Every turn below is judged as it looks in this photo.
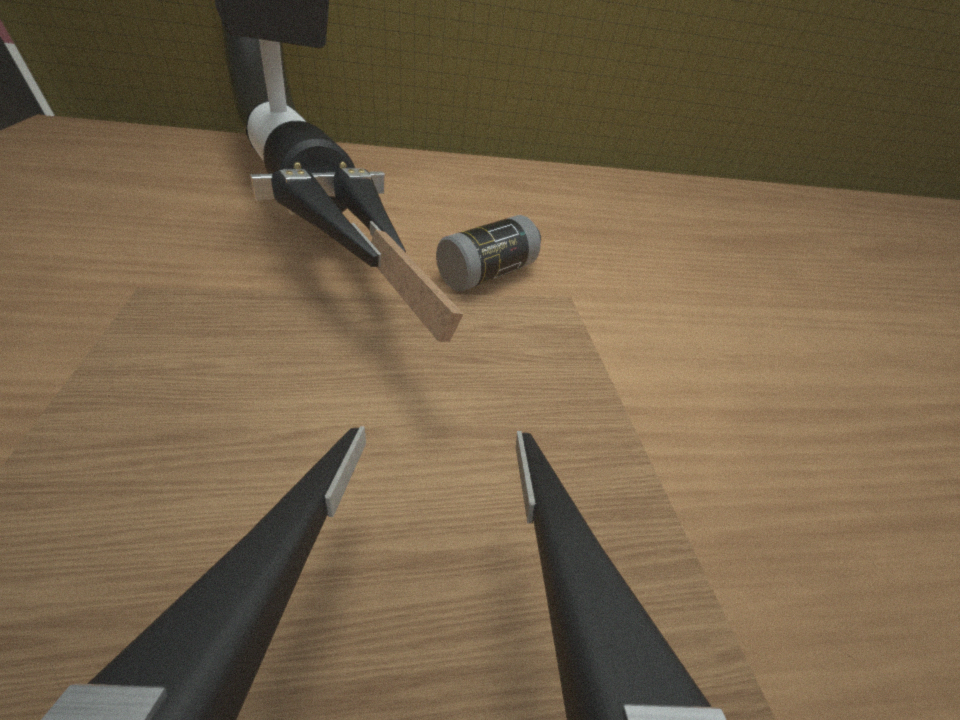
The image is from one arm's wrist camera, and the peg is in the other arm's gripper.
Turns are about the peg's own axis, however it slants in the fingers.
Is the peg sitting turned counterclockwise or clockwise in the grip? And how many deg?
20° clockwise
